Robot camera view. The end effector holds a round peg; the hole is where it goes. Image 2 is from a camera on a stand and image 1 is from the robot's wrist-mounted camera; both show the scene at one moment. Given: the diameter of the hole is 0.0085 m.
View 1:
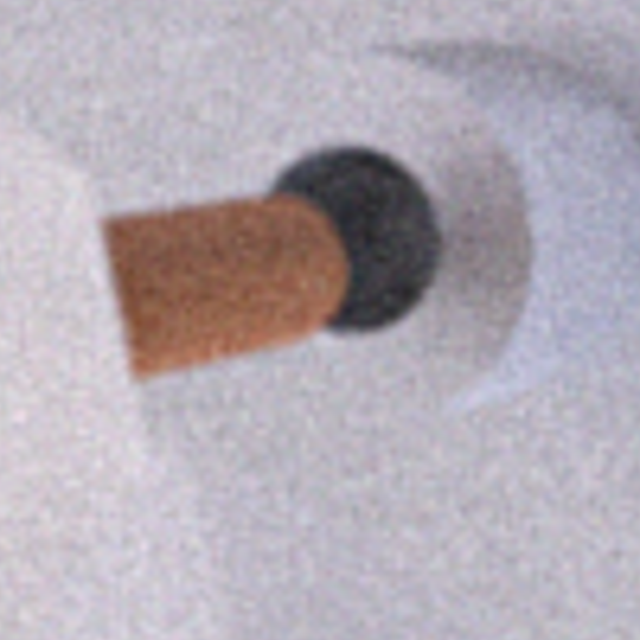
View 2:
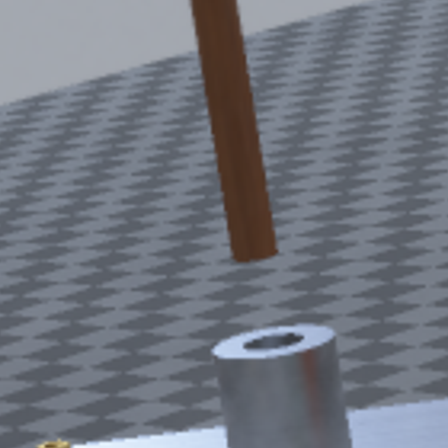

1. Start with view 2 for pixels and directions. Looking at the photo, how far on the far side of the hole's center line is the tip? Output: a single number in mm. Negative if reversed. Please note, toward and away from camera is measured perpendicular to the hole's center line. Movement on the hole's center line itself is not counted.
0.7
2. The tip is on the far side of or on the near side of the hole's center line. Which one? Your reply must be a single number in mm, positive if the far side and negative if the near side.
0.7
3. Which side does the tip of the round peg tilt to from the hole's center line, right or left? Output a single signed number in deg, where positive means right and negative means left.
0
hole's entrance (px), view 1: [347, 239]
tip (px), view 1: [274, 269]
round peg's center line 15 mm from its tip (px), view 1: [145, 293]
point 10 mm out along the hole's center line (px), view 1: [272, 253]
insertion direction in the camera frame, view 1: [0.42, 0.10, 0.90]
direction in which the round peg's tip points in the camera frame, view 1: [0.42, 0.11, 0.90]
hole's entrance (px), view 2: [273, 341]
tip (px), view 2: [255, 255]
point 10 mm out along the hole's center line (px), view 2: [262, 270]
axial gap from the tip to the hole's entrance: 12.0 mm
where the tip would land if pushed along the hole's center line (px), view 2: [268, 341]
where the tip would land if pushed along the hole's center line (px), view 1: [364, 252]
